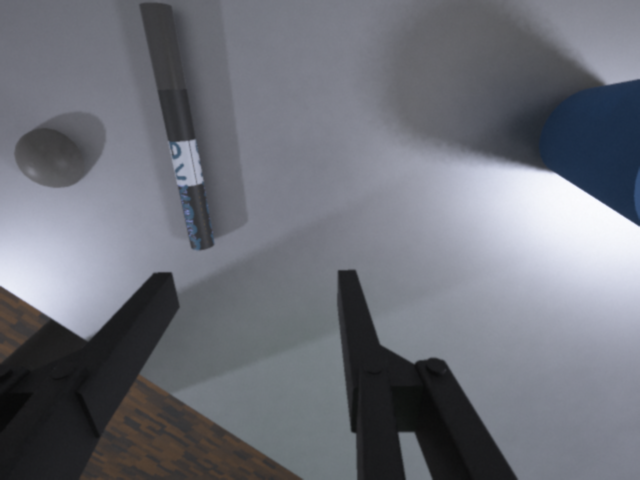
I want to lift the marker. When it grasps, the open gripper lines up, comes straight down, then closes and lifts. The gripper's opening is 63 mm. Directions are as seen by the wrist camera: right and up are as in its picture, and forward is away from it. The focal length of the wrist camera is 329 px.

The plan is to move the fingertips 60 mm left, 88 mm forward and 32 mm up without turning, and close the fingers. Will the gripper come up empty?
Yes

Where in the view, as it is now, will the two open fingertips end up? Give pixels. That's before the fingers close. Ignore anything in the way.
(143, 221) and (239, 220)

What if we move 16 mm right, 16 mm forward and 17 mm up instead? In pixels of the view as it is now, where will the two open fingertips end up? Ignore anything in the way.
(229, 246) and (372, 244)

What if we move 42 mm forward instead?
(211, 277) and (333, 276)

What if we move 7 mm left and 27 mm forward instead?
(185, 281) and (318, 279)

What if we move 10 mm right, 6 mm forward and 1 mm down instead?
(206, 289) and (360, 287)

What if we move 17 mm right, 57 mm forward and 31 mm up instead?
(250, 220) and (361, 219)

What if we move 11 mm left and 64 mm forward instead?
(204, 273) and (312, 272)

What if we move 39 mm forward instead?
(209, 278) and (333, 277)

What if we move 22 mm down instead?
(176, 346) and (337, 343)
